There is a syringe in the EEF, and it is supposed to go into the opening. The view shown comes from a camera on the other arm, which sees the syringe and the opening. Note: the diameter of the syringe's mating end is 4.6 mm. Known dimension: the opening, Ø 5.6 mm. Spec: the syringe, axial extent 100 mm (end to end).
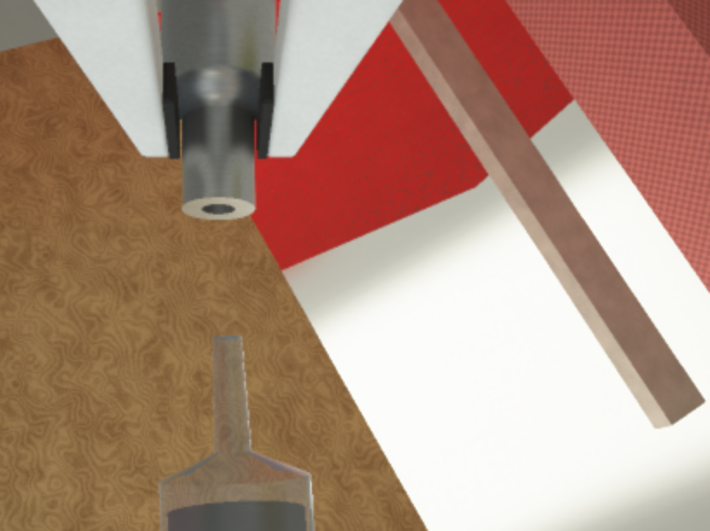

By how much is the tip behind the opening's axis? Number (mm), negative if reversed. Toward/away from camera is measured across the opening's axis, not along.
-24.9
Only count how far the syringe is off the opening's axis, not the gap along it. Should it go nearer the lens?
No
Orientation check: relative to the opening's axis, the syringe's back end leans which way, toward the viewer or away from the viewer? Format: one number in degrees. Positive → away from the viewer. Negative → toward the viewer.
0
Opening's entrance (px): (218, 209)
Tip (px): (226, 337)
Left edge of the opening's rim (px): (201, 209)
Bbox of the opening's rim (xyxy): [201, 204, 235, 214]
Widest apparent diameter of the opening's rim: 34 px
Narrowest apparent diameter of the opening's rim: 10 px
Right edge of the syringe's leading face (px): (241, 336)
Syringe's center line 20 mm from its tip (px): (235, 501)
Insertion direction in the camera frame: [0.00, -0.99, 0.11]
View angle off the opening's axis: 73°
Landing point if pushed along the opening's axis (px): (226, 150)
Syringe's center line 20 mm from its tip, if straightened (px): (227, 501)
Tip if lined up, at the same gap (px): (218, 355)
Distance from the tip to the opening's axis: 24.9 mm
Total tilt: 3°
